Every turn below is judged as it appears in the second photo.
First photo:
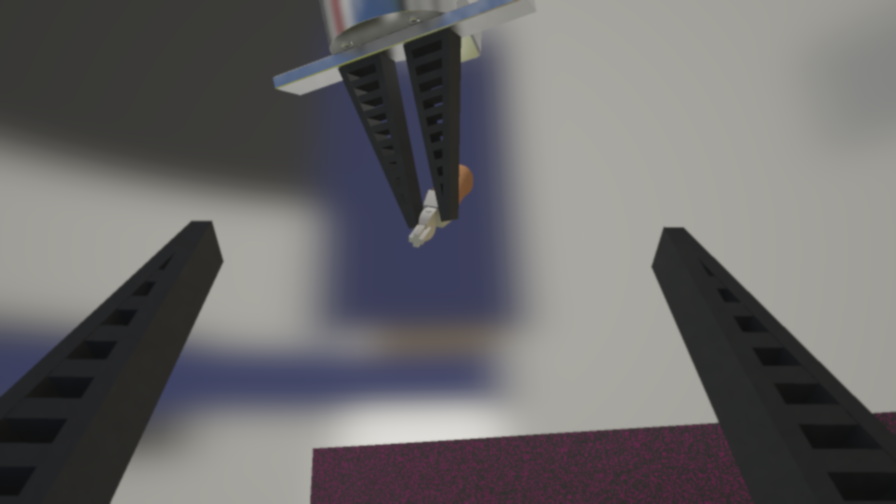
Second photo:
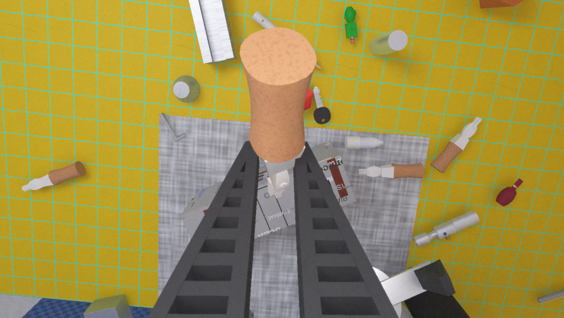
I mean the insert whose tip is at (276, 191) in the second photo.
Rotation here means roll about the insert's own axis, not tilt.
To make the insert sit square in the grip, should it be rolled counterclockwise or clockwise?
Clockwise
